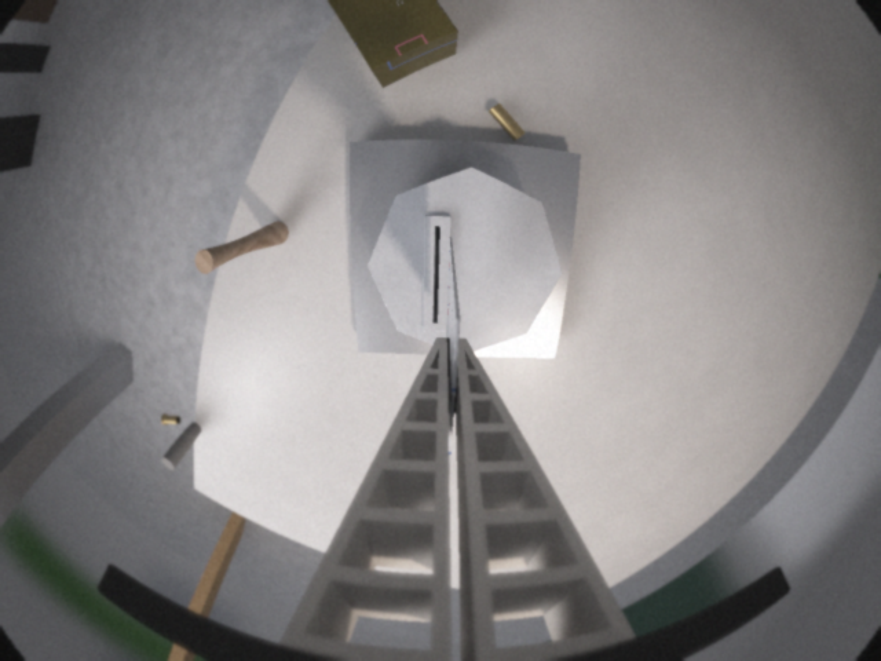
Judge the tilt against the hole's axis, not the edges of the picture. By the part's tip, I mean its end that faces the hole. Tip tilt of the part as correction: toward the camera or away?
As correction, the tip should be tilted 3° away from the camera.
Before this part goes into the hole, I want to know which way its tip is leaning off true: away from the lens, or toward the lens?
Toward the lens
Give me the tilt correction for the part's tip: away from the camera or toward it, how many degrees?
Away from the camera, 3°
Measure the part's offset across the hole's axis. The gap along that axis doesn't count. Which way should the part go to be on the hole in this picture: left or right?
left
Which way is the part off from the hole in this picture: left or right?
right
